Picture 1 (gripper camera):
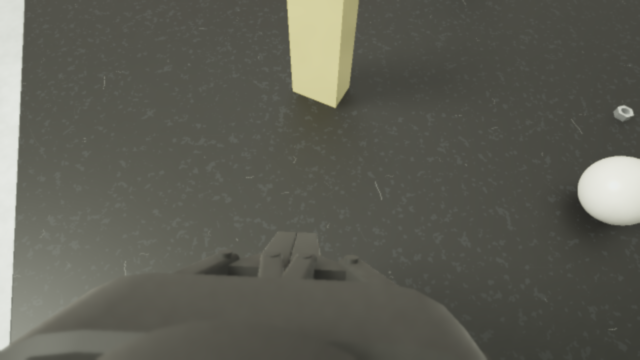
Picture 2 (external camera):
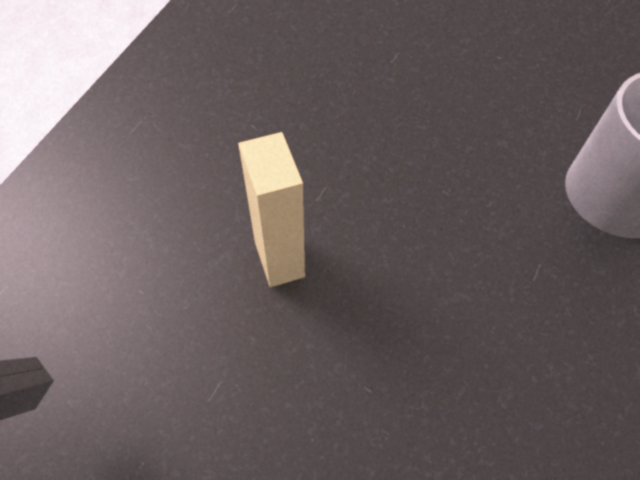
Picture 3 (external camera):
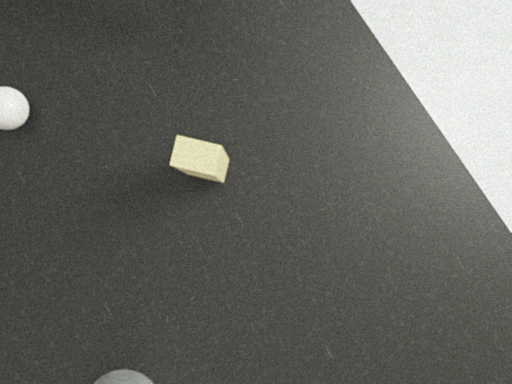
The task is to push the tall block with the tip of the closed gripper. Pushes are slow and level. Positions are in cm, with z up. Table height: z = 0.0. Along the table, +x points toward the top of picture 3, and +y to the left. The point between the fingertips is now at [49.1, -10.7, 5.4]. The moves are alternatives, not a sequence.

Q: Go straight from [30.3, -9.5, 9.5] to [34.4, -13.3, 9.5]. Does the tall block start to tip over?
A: Yes

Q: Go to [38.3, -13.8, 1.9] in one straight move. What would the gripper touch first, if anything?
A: Nothing

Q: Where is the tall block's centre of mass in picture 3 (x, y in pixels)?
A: [203, 161]

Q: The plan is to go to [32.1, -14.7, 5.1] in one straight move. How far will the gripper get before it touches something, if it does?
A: About 13.1 cm

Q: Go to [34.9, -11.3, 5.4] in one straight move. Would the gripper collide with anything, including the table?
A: Yes.

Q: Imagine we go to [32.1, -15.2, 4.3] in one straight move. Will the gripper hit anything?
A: Yes
